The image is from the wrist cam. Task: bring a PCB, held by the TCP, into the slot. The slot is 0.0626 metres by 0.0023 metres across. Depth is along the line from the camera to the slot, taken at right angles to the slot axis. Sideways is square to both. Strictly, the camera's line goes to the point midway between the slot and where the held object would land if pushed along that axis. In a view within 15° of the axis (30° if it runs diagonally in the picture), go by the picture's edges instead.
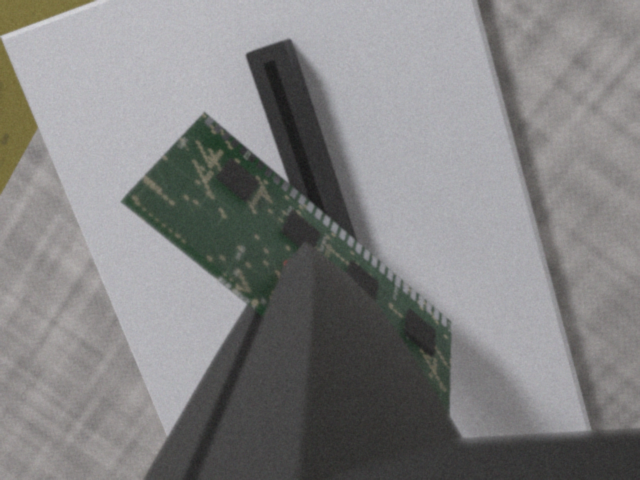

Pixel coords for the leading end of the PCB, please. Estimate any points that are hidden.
(329, 222)
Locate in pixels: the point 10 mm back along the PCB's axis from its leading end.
(321, 245)
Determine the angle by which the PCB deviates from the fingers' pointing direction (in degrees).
8.9°
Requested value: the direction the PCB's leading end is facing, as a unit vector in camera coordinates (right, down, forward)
[0.15, -0.43, 0.89]
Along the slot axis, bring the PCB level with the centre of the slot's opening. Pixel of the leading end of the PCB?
(335, 212)
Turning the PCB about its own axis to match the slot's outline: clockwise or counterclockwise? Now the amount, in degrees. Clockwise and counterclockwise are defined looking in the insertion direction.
clockwise, 30.1°
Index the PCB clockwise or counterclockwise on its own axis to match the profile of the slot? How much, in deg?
clockwise, 30.1°
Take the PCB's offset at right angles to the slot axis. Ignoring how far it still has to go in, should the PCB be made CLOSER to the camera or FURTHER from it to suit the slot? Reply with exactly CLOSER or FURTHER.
FURTHER
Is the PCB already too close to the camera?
Yes
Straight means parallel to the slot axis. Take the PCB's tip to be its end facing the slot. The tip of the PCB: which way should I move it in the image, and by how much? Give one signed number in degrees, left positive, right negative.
-3.9°
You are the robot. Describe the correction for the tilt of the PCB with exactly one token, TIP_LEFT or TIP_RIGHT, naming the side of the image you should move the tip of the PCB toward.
TIP_RIGHT
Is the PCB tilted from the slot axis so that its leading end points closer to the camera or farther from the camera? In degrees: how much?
closer, 6.3°
